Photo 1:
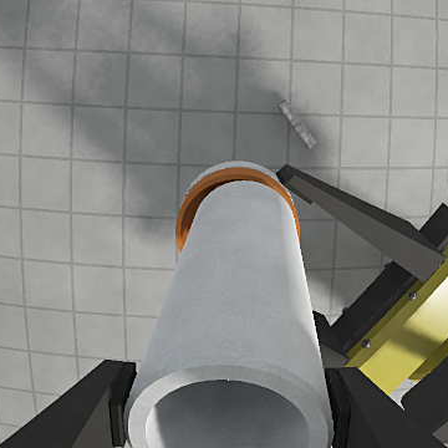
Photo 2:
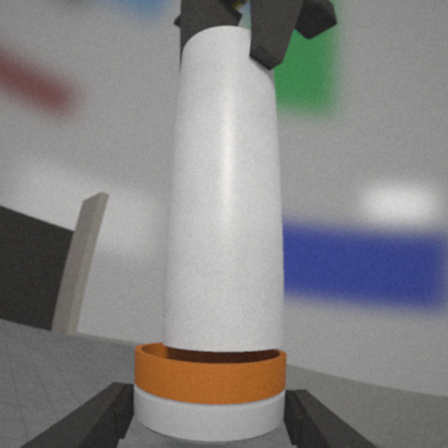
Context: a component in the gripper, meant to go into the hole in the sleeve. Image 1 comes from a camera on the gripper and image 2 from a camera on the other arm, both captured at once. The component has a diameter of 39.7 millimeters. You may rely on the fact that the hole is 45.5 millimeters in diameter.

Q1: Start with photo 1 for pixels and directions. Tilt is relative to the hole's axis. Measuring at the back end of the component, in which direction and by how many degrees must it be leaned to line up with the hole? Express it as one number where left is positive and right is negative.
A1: -2.2°

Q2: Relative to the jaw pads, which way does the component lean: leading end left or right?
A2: right

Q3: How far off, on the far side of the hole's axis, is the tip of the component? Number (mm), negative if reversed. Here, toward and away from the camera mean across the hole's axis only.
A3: -3

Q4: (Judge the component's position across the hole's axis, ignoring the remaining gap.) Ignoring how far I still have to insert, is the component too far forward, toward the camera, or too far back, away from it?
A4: It's too far forward.

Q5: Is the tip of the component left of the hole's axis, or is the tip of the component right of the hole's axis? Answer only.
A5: right

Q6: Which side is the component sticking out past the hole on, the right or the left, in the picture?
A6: right
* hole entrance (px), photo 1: (237, 233)
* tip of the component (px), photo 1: (244, 229)
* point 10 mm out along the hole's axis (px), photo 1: (237, 243)
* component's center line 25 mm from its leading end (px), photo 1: (242, 254)
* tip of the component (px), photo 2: (223, 344)
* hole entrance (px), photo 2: (210, 351)
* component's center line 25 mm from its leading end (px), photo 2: (224, 270)
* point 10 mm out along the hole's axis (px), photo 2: (211, 321)
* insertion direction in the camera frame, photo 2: [-0.03, 0.96, -0.28]
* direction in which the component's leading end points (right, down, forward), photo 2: [-0.01, 0.95, -0.31]
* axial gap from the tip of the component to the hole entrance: 2 mm
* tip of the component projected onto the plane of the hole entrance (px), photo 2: (222, 351)
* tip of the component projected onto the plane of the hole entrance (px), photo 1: (244, 226)

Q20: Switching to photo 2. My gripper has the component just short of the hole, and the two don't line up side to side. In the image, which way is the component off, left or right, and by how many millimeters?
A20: Right, 4 mm

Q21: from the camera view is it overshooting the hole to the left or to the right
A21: to the right
